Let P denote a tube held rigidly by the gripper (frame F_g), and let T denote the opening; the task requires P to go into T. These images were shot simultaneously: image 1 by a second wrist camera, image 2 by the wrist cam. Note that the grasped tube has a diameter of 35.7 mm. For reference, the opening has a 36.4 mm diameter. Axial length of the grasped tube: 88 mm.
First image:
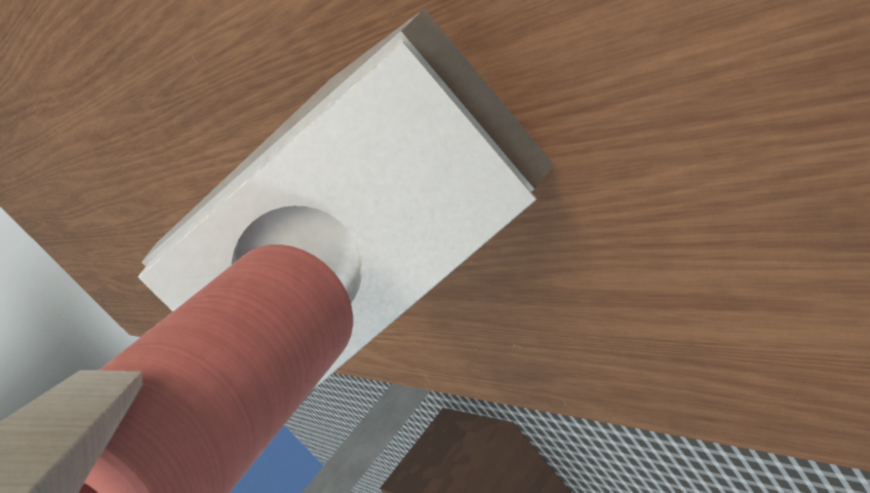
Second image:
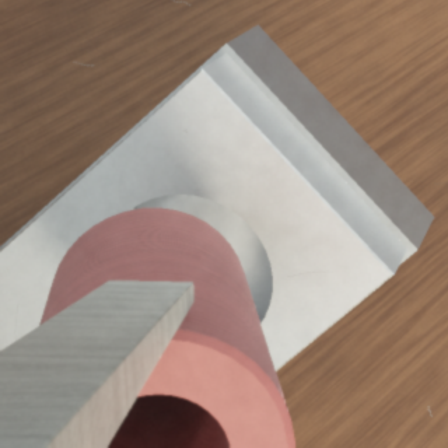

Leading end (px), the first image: (288, 309)
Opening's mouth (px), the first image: (297, 269)
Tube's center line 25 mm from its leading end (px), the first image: (242, 354)
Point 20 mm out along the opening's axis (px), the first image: (293, 290)
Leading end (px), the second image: (150, 299)
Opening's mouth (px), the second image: (187, 277)
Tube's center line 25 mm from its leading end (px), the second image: (151, 335)
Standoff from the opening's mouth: 22.3 mm
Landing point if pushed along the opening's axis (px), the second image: (191, 258)
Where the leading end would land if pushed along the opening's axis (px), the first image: (293, 283)
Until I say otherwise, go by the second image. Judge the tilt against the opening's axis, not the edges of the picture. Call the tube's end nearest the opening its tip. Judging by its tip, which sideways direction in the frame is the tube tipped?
Left
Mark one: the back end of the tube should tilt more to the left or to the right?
left
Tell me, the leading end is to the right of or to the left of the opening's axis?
Right
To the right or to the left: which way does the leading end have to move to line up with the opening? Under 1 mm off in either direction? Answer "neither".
Left
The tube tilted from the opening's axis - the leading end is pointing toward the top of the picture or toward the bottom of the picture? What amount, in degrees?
7° down
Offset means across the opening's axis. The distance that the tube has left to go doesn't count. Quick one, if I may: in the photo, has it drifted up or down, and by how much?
Up, 4.2 mm
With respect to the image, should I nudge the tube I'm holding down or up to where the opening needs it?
down
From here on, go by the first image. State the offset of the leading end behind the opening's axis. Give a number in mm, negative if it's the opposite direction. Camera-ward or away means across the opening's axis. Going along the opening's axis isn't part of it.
4.4
